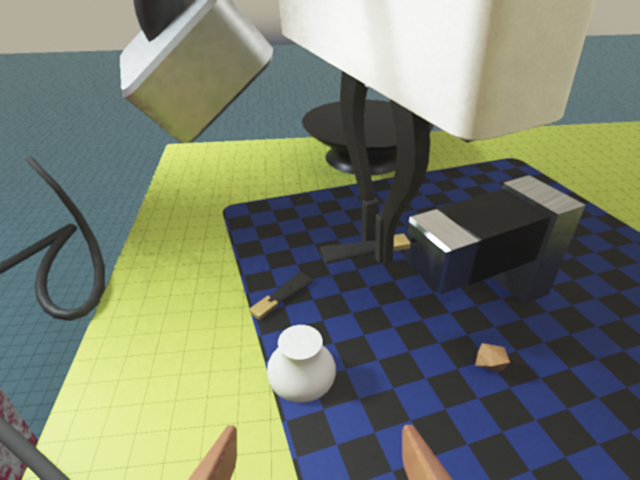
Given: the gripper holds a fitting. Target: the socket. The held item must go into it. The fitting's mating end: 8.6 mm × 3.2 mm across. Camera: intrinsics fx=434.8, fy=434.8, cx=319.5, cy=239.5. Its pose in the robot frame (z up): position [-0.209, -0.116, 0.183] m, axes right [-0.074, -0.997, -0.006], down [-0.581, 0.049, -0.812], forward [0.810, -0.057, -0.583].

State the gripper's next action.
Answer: Tilt the fitting's back end 7 degrees down in the image and 10 degrees closer to the camera, pivoting on its tip. Move the fitting 3.5 mm down in the image and 3.6 mm farther from the camera. Then slide it straight in.
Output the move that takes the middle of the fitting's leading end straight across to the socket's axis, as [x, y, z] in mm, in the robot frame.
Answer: [0.2, 0.1, -5.1]
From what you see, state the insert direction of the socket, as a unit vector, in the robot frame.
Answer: [0.37, -0.93, 0.00]
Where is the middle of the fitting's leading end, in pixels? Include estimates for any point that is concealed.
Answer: (406, 240)
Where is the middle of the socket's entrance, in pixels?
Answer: (417, 244)
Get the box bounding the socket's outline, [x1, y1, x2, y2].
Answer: [411, 236, 423, 253]
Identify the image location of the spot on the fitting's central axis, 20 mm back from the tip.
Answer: (368, 247)
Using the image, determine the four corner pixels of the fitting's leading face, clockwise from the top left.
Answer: (403, 233), (410, 243), (409, 248), (403, 238)
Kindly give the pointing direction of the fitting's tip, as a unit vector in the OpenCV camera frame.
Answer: [0.97, -0.16, 0.17]
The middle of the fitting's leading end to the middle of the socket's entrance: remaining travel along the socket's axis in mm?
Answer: 7.3 mm
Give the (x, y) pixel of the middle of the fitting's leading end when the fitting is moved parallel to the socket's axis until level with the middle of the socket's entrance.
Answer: (418, 237)
